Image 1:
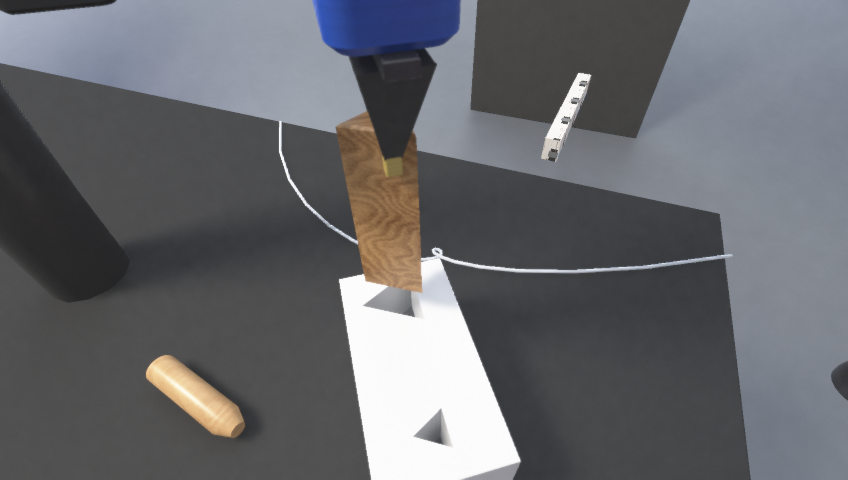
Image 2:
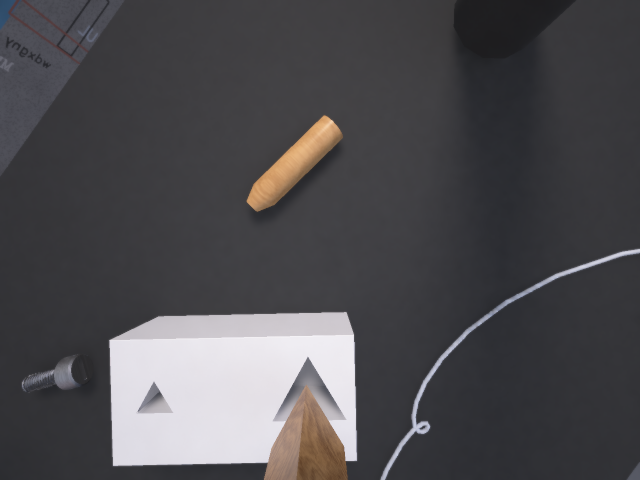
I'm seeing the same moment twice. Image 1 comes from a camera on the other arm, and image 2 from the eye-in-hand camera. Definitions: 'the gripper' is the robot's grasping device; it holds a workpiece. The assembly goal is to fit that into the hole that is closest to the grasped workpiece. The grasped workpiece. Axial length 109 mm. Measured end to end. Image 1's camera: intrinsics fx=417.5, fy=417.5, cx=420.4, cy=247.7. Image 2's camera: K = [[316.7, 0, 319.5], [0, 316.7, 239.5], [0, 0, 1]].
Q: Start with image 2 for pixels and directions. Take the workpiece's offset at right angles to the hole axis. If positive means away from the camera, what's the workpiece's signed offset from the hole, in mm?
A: +1.5 mm
